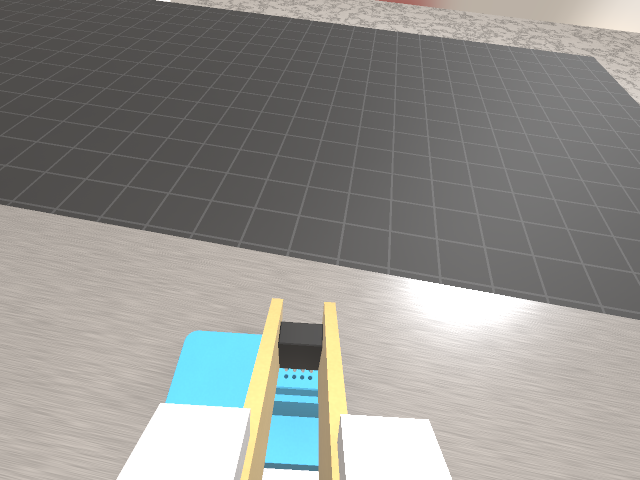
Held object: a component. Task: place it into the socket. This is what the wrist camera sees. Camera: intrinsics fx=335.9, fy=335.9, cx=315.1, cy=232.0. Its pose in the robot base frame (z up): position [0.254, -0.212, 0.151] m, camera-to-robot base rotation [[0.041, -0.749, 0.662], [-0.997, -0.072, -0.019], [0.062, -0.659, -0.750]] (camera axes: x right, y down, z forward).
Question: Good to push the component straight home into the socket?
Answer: Yes. It's lined up and straight, so guide it straight in.

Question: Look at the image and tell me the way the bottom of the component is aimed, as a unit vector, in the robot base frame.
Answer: [0.00, 0.00, -1.00]

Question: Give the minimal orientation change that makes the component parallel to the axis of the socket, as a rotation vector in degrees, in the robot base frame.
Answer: [0, 0, 0]

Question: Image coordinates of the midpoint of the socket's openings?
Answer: (298, 373)

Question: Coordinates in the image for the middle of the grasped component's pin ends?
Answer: (299, 366)

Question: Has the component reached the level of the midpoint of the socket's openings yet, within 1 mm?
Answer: No

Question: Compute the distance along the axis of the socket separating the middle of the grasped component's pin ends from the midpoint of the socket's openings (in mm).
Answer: 5.8 mm

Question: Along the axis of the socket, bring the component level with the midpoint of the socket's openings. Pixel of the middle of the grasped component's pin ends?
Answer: (298, 372)

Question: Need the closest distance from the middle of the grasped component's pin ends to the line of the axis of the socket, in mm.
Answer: 0.1 mm
